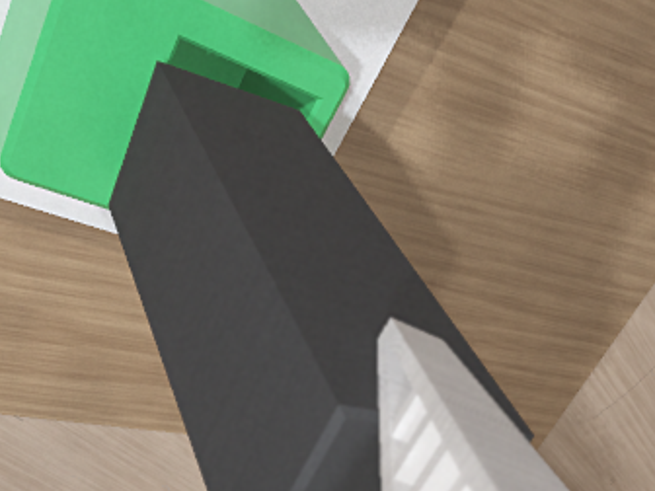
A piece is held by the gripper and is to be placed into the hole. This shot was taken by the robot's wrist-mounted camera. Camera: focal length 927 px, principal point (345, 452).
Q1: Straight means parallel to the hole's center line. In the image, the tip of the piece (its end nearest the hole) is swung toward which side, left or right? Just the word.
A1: left

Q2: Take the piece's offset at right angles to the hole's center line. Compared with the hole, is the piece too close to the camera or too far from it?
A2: Too close

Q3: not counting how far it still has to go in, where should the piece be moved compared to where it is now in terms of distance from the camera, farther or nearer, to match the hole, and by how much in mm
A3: farther, 2.2 mm

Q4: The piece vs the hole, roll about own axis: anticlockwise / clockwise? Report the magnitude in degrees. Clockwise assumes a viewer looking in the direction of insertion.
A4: 3 deg anticlockwise

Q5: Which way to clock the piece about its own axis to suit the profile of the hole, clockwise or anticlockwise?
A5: clockwise

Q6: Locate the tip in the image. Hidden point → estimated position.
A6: (202, 155)

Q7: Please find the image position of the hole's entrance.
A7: (220, 140)

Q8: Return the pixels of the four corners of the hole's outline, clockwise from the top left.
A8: (181, 40), (318, 101), (254, 225), (123, 180)

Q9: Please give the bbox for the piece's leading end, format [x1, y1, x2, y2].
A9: [113, 65, 291, 232]

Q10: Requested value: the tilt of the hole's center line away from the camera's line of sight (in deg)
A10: 28

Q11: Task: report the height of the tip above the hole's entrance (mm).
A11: 7.1

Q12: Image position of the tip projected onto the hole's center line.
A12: (227, 154)

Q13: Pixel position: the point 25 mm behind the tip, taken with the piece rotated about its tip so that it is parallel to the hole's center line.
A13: (224, 209)

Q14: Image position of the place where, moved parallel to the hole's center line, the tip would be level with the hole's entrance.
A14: (197, 141)
